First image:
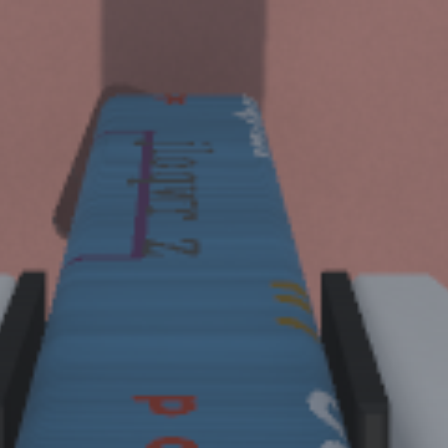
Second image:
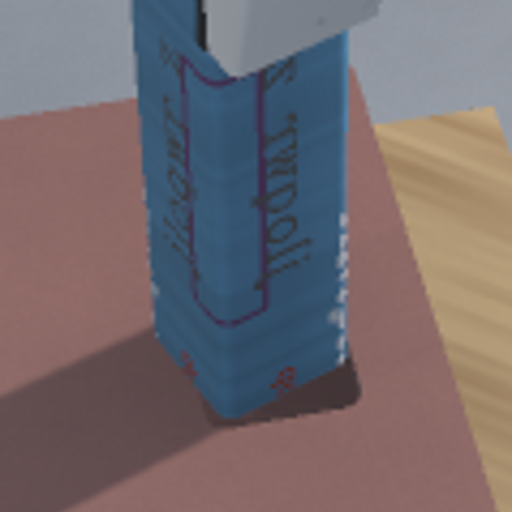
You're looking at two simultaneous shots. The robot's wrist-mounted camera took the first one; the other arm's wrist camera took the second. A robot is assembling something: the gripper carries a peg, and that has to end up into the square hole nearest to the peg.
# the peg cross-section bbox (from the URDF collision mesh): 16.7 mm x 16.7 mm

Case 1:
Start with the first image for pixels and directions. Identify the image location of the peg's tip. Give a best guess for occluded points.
[180, 174]
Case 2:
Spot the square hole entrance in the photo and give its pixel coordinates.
[154, 184]
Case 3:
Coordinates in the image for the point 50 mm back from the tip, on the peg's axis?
[181, 366]
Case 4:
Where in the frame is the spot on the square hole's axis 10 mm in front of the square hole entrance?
[151, 212]
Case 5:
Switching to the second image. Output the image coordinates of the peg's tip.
[249, 345]
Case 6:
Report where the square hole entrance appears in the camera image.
[272, 358]
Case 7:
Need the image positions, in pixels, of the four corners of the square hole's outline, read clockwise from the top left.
[180, 312], [331, 287], [366, 404], [209, 432]
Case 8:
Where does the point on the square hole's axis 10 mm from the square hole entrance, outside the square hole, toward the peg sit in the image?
[270, 301]
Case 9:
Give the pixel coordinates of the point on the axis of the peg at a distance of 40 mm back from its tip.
[241, 96]
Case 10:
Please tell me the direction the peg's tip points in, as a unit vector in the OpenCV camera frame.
[-0.05, 0.70, 0.71]
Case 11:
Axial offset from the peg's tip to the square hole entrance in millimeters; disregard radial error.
0.3 mm
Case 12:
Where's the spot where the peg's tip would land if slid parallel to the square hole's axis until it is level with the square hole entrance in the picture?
[249, 347]
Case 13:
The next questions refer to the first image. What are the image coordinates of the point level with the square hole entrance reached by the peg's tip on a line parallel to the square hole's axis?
[180, 173]
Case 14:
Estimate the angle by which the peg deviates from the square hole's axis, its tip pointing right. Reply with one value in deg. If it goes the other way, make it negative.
-1
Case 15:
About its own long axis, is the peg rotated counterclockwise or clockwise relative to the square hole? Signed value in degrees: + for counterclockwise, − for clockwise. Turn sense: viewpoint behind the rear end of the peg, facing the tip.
21
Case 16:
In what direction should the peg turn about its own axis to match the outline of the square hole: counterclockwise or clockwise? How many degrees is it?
Clockwise, 21°
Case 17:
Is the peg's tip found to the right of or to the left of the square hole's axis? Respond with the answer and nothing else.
Right
